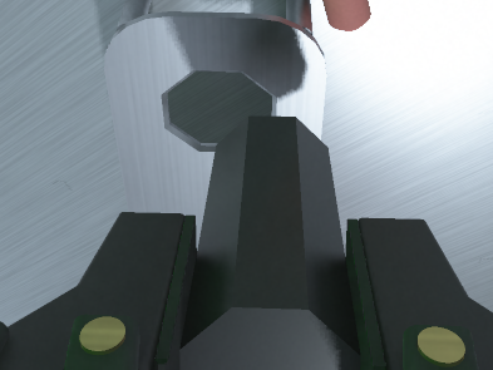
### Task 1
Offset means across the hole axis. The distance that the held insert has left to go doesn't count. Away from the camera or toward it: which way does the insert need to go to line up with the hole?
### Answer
away
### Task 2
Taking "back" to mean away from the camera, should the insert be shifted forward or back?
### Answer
back
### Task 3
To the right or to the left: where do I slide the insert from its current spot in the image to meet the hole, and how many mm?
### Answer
To the left, 11 mm
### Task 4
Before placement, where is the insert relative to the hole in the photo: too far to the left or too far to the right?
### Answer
It's too far to the right.
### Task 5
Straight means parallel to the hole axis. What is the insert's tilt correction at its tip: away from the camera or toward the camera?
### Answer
The tip needs 20.1° toward the camera.
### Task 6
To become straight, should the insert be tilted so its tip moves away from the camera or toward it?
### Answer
It should be tilted so its tip moves toward the camera.
